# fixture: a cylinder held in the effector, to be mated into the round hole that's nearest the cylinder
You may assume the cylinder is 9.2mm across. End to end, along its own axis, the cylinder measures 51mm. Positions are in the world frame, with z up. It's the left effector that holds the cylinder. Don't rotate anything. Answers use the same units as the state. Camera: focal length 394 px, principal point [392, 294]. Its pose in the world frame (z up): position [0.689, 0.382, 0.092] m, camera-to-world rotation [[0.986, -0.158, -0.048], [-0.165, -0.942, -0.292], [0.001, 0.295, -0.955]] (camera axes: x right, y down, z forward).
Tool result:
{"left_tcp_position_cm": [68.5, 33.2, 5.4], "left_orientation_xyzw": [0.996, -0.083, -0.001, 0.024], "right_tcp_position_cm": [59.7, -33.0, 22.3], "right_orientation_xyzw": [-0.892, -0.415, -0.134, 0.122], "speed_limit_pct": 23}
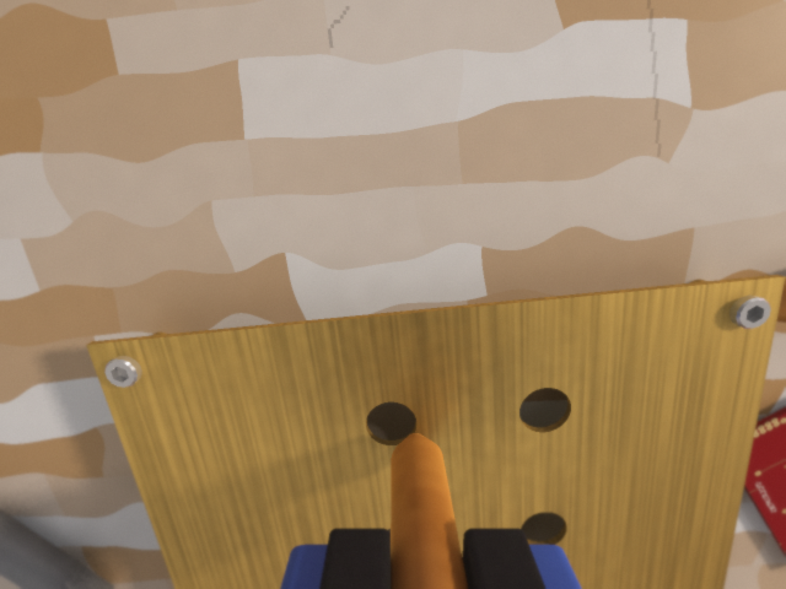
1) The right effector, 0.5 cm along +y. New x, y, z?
[59.7, -32.5, 22.3]
